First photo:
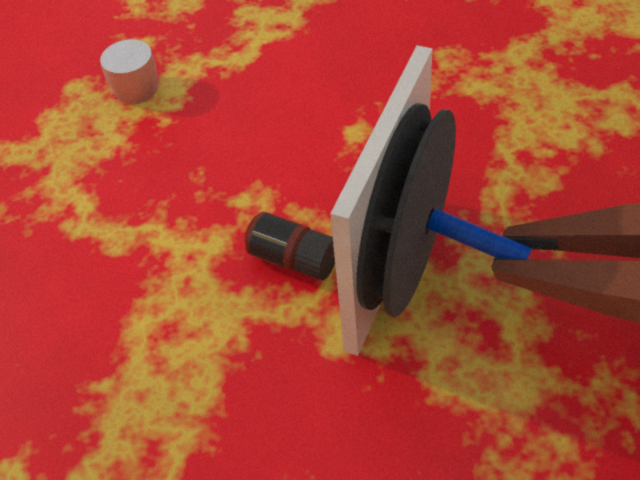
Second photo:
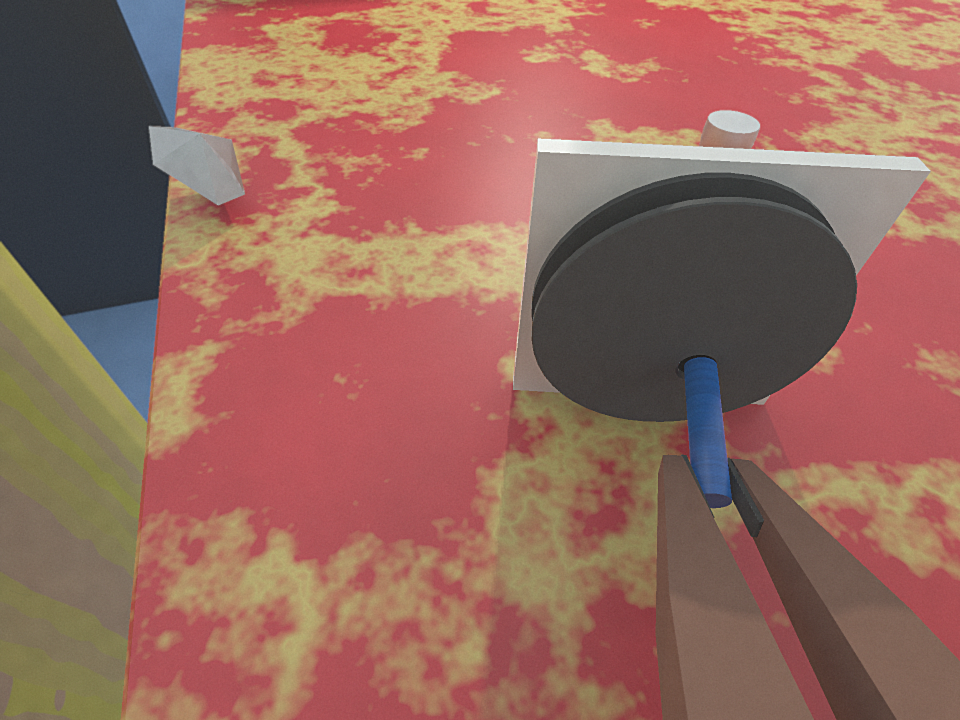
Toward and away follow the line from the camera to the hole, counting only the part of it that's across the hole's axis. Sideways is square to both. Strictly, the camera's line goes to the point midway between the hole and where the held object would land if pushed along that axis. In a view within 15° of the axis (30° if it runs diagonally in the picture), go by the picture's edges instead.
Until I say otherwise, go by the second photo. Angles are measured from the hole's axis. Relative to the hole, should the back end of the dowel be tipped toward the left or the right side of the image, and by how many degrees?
Toward the right side, 8 degrees
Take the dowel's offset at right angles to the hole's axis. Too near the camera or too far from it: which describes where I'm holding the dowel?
Too near the camera.
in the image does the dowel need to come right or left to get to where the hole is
left
